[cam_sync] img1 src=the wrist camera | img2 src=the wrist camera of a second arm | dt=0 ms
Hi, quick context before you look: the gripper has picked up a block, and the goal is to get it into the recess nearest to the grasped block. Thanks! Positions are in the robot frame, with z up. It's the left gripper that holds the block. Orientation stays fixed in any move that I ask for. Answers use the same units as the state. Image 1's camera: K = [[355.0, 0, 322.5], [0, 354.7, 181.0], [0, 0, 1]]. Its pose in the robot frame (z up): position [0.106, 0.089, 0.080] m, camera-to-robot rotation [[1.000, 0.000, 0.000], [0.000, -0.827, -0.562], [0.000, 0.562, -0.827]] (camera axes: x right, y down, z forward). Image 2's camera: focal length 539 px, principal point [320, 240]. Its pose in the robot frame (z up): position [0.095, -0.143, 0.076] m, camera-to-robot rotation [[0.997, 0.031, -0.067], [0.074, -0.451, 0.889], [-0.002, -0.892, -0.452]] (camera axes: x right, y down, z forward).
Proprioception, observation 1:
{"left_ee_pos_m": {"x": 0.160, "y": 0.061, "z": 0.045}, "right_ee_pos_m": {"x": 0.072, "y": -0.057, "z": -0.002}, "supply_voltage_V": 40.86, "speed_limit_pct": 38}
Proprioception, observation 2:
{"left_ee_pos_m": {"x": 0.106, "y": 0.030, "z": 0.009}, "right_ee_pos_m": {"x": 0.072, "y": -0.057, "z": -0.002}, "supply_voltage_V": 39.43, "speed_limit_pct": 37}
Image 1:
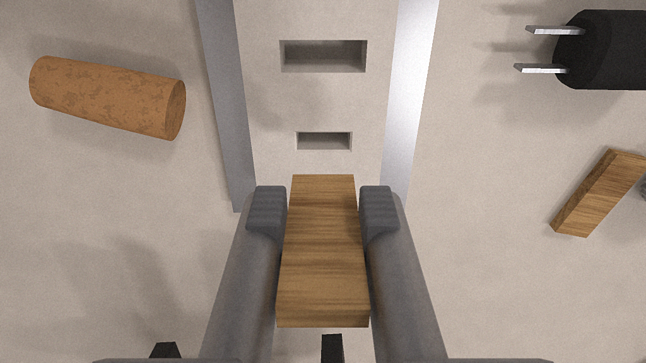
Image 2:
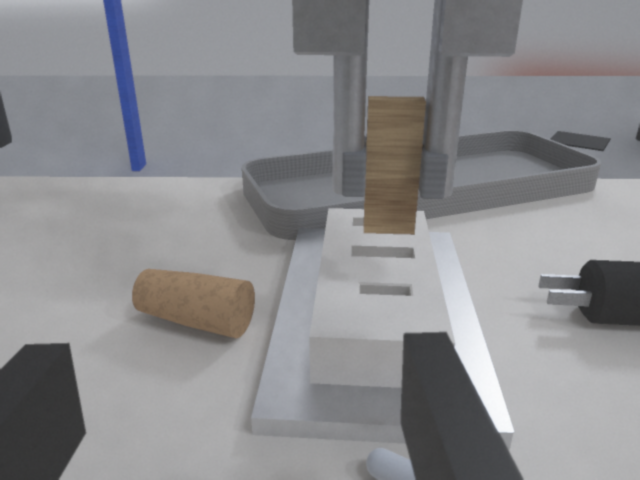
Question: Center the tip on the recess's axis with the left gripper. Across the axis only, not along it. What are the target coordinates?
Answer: {"x": 0.106, "y": 0.031, "z": 0.009}

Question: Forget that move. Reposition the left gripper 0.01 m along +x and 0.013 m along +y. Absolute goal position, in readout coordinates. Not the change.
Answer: {"x": 0.116, "y": 0.043, "z": 0.009}
